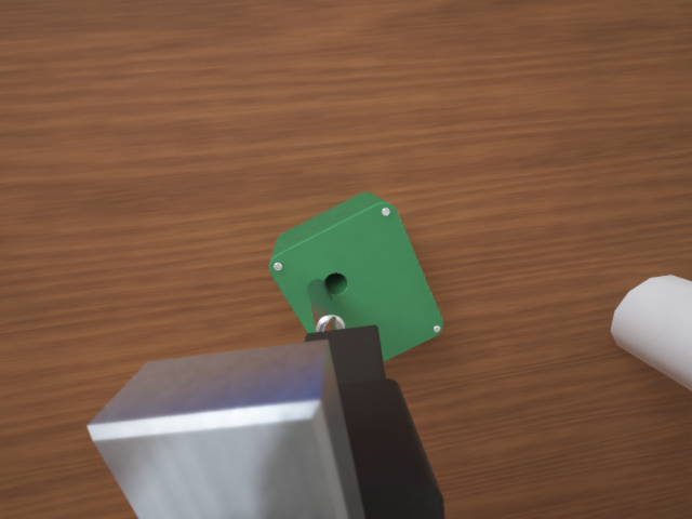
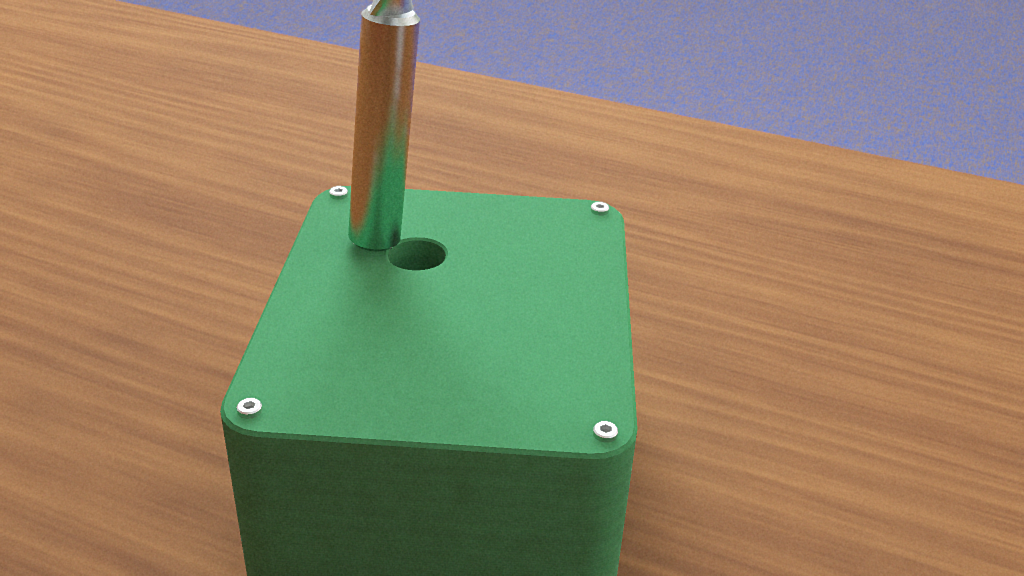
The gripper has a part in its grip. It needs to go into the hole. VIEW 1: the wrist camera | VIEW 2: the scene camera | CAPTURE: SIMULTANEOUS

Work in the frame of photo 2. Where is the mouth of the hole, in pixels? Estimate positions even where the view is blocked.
(416, 253)
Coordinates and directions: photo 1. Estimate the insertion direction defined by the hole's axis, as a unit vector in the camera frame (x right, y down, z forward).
[-0.12, -0.33, 0.94]
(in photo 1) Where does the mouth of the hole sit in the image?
(335, 284)
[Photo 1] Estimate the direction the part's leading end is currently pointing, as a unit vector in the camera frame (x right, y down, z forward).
[-0.18, -0.23, 0.96]
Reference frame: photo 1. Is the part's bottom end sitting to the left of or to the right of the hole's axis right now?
left
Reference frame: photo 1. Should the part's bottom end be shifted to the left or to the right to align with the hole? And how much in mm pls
9.8 mm right
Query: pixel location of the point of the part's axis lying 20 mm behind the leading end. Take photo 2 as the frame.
(380, 153)
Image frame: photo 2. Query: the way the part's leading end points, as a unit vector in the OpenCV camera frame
[-0.14, 0.85, 0.51]
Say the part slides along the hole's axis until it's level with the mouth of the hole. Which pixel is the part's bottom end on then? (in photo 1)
(317, 288)
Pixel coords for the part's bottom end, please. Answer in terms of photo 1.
(317, 288)
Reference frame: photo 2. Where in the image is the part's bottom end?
(374, 241)
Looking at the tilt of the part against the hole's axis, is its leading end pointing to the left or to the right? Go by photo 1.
left
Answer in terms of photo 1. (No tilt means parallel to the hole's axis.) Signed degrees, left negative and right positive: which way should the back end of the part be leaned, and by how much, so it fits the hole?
-4°
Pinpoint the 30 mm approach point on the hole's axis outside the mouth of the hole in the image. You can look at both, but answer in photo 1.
(343, 311)
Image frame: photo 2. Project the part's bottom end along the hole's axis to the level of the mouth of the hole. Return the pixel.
(374, 243)
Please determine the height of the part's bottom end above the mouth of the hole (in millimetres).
0.6
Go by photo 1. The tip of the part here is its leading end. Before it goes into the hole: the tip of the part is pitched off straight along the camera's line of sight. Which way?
Away from the lens
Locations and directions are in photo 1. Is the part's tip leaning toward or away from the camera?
It's leaning away from the camera.
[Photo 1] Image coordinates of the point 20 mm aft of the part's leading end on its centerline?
(321, 302)
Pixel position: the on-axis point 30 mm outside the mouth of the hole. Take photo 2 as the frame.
(414, 120)
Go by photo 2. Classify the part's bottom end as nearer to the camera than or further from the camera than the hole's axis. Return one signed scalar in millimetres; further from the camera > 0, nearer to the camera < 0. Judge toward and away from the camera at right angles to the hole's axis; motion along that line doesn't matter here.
4.3
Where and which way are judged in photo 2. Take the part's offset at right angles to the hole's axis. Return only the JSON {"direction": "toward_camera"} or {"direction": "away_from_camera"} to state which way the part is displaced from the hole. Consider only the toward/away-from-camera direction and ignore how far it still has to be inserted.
{"direction": "away_from_camera"}
